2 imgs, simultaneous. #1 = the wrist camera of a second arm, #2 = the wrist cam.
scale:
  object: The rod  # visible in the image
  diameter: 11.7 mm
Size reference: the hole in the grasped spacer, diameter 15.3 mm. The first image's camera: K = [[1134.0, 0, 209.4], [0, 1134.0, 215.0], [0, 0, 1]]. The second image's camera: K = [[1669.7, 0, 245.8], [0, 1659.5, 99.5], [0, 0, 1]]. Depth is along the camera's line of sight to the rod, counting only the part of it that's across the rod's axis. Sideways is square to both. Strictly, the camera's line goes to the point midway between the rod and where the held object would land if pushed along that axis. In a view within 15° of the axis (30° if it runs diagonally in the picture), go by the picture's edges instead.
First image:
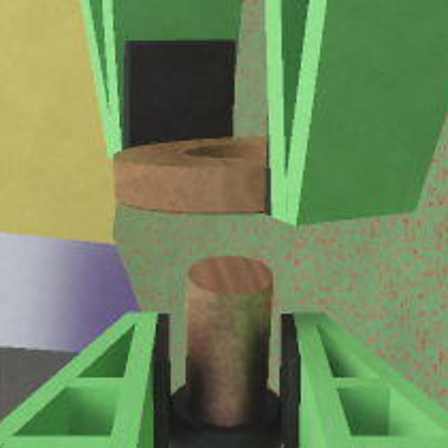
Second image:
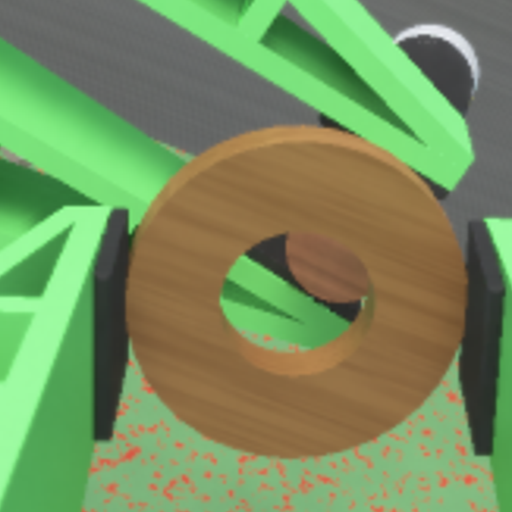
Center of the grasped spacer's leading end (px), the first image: (244, 192)
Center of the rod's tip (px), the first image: (230, 274)
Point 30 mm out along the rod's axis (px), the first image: (237, 61)
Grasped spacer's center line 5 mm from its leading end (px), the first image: (243, 154)
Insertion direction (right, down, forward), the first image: [-0.02, 0.91, 0.41]
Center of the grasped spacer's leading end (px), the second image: (293, 283)
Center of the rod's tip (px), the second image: (339, 250)
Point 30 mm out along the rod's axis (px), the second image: (293, 340)
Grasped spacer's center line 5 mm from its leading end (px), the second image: (297, 302)
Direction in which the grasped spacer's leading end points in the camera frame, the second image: [-0.05, -0.28, 0.96]
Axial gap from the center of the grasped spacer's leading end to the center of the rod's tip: 13.1 mm
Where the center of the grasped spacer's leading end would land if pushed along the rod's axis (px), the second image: (313, 247)
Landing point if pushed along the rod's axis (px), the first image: (241, 283)

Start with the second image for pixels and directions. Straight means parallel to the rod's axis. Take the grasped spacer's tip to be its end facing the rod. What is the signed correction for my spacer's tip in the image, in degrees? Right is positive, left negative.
15°

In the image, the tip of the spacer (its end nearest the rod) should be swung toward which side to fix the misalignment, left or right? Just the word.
right

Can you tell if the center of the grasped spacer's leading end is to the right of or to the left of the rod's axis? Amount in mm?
2.6 mm left

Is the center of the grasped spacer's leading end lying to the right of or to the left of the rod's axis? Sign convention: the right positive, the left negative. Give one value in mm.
-2.6
